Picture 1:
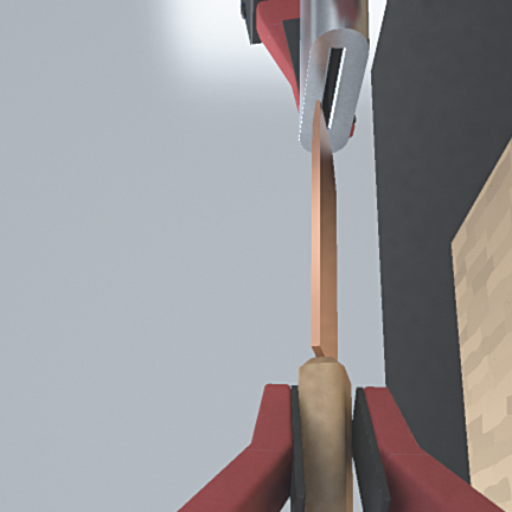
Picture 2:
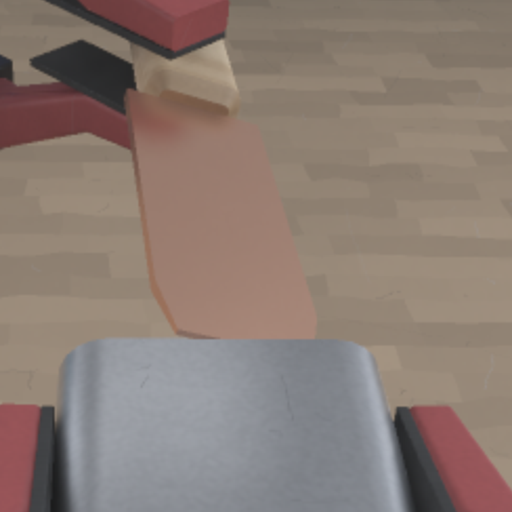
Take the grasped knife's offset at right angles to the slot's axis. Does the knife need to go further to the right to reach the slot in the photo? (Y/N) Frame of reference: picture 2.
N

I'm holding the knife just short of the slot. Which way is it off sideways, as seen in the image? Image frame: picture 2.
Right.

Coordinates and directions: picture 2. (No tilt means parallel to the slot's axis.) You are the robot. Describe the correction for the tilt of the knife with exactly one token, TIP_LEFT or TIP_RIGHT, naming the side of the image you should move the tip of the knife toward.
TIP_LEFT

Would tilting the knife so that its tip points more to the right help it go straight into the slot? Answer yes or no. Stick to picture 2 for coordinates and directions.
no

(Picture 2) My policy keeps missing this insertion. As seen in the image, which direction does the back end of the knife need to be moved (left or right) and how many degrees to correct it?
Right, 3 degrees
